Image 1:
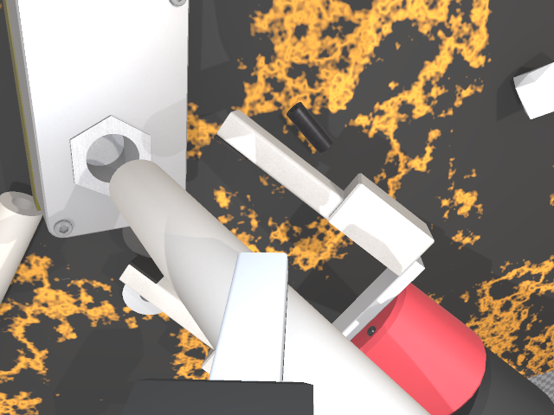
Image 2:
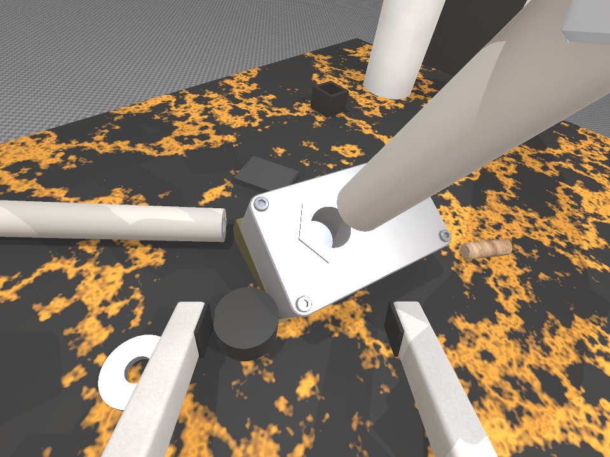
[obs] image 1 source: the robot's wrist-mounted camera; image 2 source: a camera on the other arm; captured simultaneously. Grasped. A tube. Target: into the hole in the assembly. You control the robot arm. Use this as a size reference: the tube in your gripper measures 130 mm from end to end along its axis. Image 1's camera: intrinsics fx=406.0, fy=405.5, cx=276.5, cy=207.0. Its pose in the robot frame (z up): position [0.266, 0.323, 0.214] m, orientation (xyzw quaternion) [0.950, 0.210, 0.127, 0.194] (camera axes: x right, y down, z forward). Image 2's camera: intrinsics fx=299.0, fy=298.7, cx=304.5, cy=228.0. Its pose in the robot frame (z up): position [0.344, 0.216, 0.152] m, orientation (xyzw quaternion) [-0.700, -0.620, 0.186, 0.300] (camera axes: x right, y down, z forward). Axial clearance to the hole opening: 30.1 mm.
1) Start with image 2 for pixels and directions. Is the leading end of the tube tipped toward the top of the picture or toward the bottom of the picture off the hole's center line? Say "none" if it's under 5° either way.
none

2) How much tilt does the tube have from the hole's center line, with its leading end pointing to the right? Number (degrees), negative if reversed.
0
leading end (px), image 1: (139, 186)
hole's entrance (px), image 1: (113, 158)
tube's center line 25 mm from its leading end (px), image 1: (163, 214)
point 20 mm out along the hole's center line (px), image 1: (128, 175)
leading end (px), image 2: (360, 206)
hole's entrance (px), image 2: (331, 226)
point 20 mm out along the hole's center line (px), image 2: (350, 212)
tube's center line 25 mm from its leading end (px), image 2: (399, 177)
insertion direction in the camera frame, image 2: [-0.32, 0.29, 0.90]
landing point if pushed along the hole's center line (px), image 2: (330, 228)
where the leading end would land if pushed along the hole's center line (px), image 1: (115, 160)
